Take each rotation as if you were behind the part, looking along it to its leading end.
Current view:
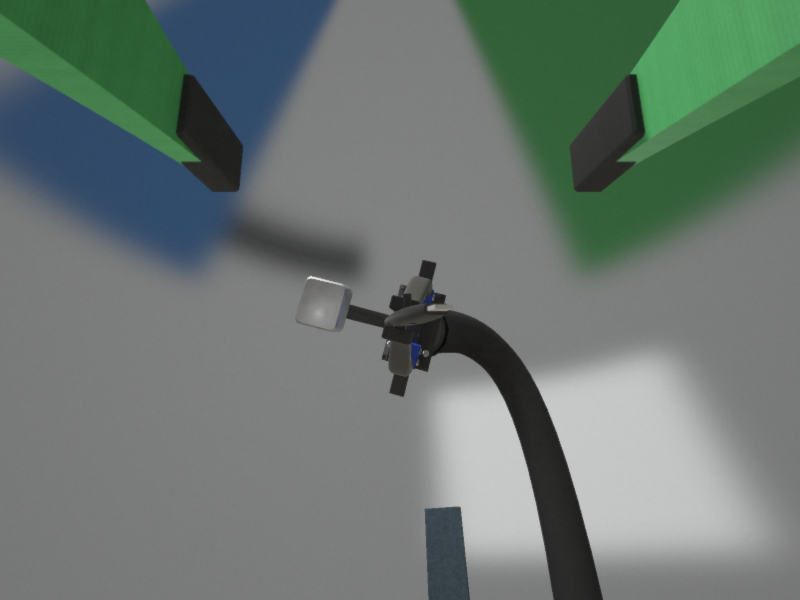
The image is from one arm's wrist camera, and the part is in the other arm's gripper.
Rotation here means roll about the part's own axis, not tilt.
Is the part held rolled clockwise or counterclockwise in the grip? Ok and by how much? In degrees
Clockwise, 14 degrees
